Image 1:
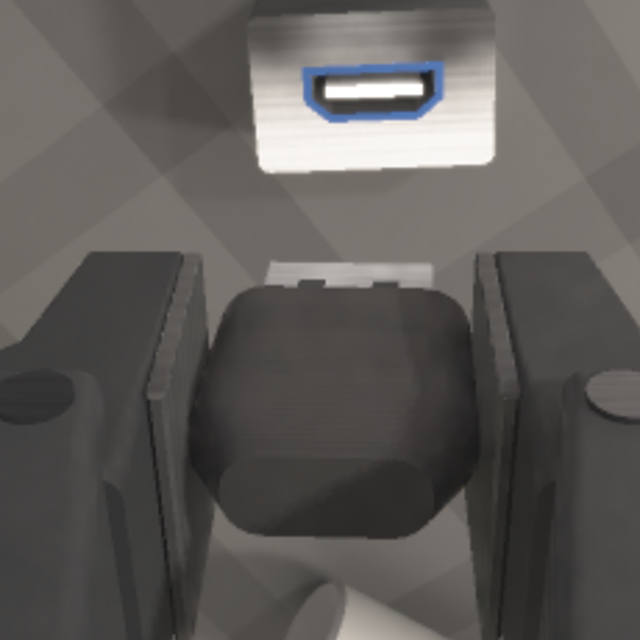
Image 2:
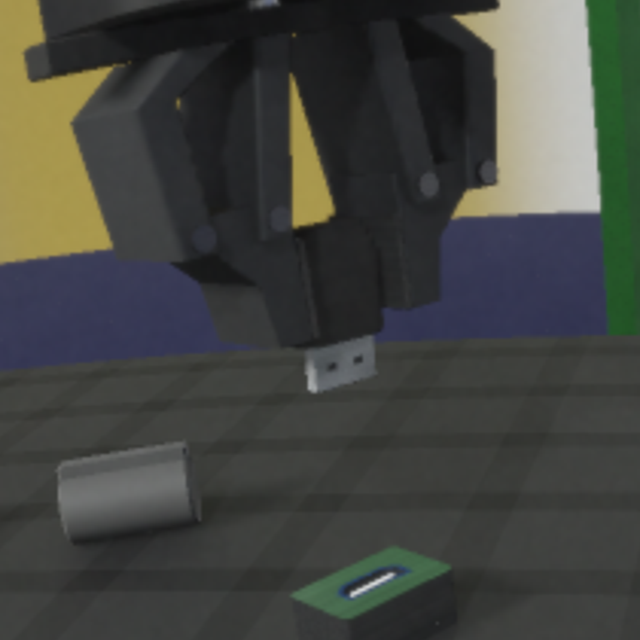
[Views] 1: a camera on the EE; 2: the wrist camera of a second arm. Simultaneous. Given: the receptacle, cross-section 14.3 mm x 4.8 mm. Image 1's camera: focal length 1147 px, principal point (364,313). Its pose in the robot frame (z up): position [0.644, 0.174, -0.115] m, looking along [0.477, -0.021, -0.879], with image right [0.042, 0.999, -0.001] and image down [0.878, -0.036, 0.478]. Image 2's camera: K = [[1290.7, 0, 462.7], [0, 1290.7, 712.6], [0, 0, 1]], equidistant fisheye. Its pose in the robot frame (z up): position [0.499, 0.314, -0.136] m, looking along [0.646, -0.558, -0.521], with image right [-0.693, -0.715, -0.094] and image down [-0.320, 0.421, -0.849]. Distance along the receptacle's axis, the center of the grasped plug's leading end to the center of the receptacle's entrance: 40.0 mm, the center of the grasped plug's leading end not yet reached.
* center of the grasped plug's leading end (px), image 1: (351,285)
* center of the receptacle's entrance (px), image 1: (373,93)
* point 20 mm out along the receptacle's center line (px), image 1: (374,154)
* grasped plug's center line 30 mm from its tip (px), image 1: (327,489)
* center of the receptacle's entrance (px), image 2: (371,581)
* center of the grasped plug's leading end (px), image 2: (339,382)
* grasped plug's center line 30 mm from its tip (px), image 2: (327,228)
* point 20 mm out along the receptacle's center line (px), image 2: (358,488)
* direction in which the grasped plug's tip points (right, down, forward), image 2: [0.05, 0.86, 0.51]
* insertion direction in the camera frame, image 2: [0.09, 0.85, 0.52]
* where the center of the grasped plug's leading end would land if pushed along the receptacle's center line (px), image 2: (366,571)
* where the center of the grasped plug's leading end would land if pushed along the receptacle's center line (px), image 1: (355,130)

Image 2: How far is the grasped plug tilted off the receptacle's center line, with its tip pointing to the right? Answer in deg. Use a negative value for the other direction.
-3

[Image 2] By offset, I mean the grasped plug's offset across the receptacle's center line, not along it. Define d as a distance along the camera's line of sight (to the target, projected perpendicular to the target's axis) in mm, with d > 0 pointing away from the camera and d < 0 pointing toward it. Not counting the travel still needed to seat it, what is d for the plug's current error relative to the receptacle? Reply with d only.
4.9

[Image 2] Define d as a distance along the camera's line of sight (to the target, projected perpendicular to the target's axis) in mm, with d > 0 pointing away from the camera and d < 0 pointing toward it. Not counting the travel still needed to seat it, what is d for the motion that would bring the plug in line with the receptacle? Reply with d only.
-4.9

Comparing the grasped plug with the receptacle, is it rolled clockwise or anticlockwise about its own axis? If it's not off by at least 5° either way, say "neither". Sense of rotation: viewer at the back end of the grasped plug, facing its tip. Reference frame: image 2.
neither
